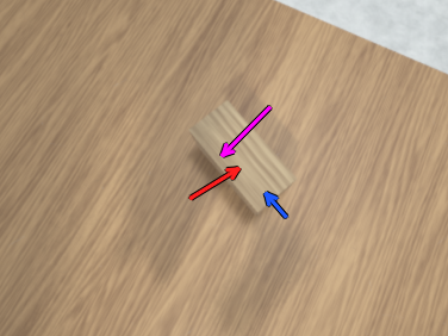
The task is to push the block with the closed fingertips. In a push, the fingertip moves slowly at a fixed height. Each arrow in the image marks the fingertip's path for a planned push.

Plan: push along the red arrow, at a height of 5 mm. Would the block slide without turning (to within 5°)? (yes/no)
yes
